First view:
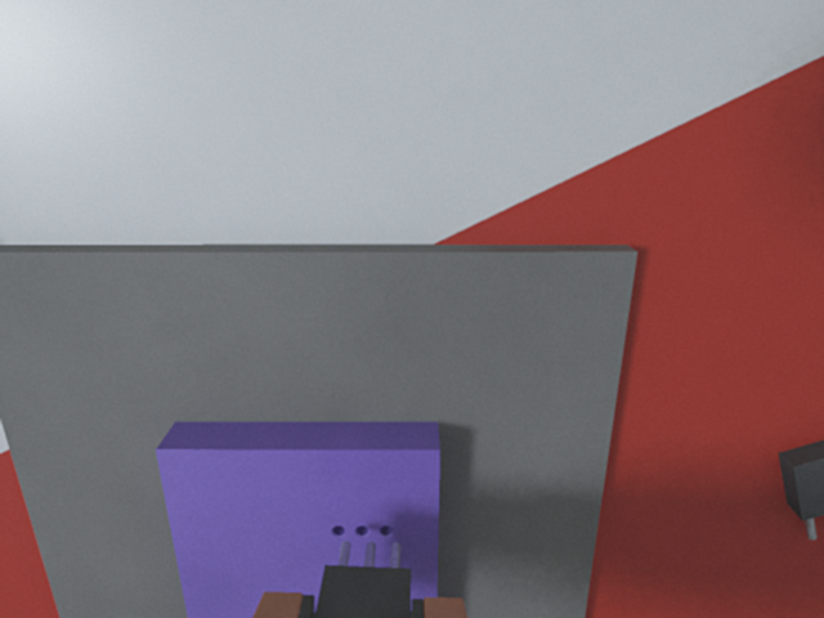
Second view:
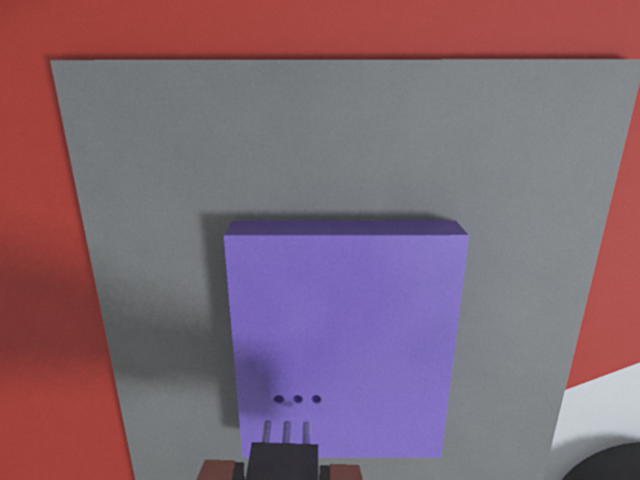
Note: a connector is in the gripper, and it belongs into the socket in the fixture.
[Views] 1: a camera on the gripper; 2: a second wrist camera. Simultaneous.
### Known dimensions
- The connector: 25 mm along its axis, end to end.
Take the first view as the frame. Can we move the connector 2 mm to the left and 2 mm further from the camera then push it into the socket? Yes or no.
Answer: No. Tilt the connector's back end 2° further from the camera, pivoting on its tip. Roll it 3° anticlockwise, as seen from its back end. Then make that move, and push it straight in.
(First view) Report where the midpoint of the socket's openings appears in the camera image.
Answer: [362, 531]
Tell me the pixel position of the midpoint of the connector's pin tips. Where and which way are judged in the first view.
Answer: [371, 545]
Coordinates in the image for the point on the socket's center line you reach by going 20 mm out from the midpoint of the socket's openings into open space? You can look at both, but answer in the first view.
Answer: [353, 609]
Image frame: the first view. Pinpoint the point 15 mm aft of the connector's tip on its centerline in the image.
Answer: [365, 604]
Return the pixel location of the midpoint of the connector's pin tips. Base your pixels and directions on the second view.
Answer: [287, 423]
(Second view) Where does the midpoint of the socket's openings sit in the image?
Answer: [297, 399]
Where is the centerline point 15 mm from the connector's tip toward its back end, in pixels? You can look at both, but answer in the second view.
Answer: [283, 473]
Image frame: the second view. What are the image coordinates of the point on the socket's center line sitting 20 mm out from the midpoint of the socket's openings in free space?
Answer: [293, 459]
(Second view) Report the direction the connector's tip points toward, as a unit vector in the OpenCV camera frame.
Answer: [0.00, -0.40, 0.91]
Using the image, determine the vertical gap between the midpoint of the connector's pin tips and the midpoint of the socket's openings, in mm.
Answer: 6 mm
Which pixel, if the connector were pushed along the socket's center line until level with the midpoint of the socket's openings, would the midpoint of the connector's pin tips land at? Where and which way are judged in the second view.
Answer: [288, 406]
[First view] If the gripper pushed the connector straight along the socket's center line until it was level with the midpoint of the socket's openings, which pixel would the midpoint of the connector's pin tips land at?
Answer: [373, 523]
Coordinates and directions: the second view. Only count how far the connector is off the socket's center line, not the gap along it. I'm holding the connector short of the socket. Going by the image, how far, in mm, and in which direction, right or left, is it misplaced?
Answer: 2 mm, left
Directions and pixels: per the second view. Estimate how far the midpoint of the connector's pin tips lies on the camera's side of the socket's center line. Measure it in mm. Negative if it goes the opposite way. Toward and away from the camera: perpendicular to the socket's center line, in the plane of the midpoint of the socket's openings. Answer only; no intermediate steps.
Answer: -2
